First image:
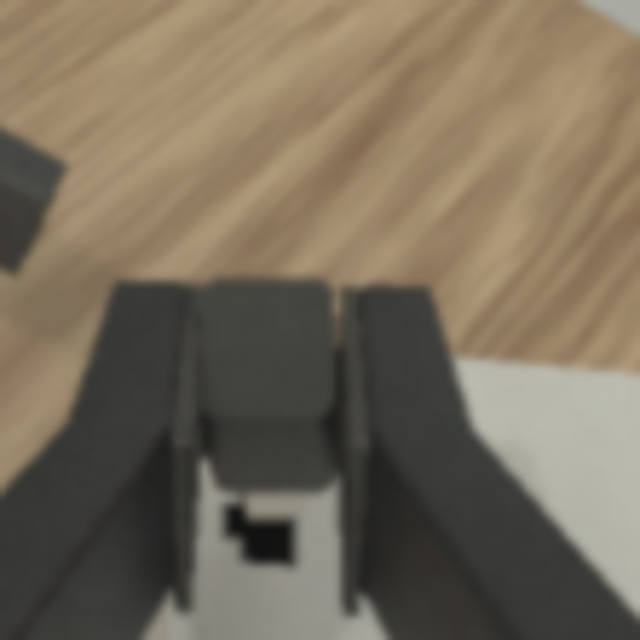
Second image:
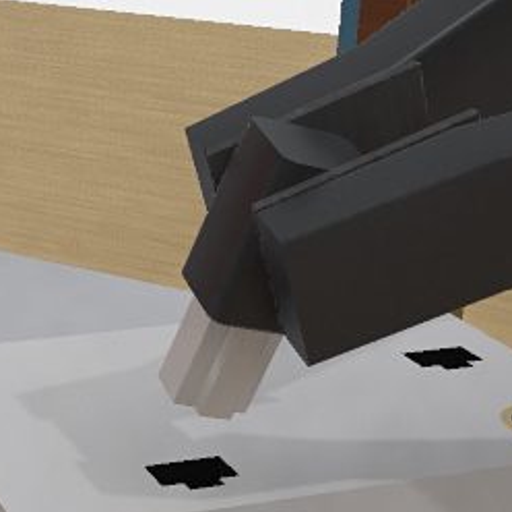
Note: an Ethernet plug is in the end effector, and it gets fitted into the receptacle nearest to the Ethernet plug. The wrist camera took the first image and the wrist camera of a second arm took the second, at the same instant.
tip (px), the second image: (200, 395)
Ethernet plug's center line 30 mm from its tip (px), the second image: (288, 207)
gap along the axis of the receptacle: 12.3 mm
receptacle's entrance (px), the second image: (191, 470)
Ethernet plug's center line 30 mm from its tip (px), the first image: (269, 378)
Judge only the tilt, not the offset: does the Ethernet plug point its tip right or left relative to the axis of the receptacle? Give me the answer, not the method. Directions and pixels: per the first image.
right
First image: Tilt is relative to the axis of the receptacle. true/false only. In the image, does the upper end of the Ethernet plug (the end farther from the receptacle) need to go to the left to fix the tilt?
false
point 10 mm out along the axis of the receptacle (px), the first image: (286, 481)
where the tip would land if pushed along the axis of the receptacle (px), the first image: (255, 523)
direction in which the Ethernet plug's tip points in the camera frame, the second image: [-0.32, 0.78, 0.54]
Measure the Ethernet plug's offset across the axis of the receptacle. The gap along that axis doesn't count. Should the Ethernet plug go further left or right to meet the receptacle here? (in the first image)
right
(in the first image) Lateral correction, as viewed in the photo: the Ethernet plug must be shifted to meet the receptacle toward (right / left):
Right
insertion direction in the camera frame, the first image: [-0.21, 0.75, 0.63]
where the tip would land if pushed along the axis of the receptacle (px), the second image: (196, 475)
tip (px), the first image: (277, 470)
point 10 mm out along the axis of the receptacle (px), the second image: (194, 406)
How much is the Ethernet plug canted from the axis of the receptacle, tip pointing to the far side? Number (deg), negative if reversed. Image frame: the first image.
+19
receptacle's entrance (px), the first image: (268, 524)
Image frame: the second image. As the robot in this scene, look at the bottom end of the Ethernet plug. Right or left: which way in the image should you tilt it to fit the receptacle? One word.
right
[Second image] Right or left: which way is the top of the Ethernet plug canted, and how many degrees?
Right, 19 degrees
